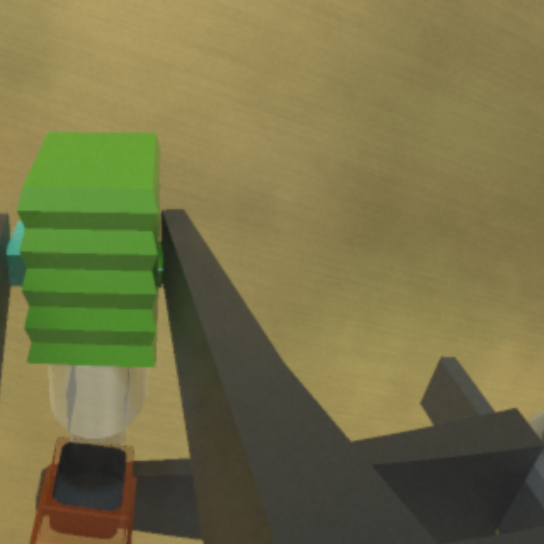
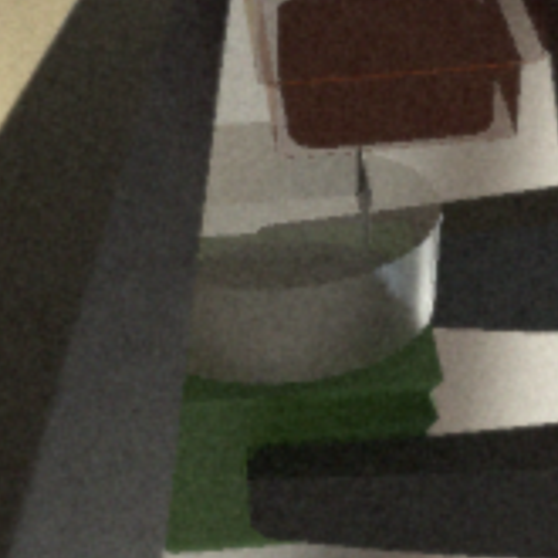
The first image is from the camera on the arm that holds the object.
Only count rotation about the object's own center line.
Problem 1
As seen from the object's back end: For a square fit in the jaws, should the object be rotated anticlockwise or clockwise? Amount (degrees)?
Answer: anticlockwise, 6 degrees

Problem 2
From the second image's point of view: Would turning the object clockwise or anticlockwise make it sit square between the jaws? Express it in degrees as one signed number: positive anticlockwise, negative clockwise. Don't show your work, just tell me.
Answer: -6
